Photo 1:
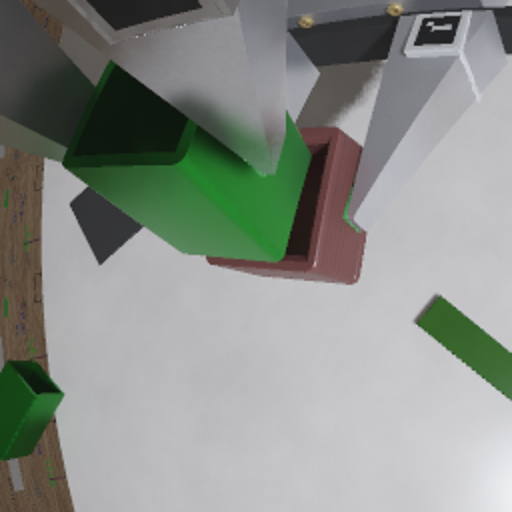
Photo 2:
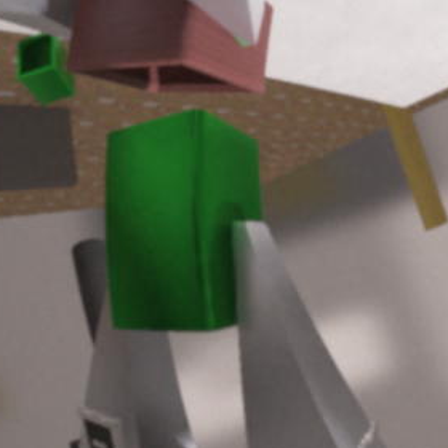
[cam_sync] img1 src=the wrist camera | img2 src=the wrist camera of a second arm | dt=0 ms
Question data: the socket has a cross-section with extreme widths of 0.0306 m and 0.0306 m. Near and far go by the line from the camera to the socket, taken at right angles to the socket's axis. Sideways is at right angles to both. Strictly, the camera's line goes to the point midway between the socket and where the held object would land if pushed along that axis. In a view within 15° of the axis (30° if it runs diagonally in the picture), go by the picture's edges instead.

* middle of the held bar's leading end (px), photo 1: (243, 200)
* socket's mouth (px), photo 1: (267, 196)
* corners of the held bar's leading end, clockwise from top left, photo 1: (211, 147), (313, 149), (282, 263), (177, 253)
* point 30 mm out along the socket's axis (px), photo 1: (190, 162)
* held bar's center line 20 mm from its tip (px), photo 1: (206, 160)
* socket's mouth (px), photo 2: (166, 81)
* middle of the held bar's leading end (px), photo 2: (184, 137)
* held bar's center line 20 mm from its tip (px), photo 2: (185, 217)
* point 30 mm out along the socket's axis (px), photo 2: (157, 202)
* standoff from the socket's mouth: 14 mm
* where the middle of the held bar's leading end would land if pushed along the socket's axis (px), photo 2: (189, 84)
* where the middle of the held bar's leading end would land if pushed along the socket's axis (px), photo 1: (275, 213)
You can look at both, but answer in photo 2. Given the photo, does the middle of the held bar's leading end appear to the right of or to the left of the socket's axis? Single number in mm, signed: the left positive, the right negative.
-6
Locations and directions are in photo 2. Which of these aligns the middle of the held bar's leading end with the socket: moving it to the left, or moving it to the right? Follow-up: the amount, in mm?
6 mm left
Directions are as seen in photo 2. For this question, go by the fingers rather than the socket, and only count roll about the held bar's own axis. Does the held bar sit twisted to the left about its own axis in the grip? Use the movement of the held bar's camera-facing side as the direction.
no
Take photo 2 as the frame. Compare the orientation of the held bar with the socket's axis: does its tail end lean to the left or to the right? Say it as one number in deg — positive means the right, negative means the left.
3
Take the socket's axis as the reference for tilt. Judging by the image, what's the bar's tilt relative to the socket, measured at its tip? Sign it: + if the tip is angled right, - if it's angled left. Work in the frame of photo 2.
-3°
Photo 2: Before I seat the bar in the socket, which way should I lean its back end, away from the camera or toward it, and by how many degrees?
Away from the camera, by 17 degrees.
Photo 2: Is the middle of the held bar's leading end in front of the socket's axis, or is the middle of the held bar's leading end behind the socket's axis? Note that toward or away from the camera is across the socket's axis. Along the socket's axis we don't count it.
behind
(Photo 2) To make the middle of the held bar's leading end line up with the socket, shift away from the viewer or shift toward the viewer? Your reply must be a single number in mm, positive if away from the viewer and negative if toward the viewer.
-1
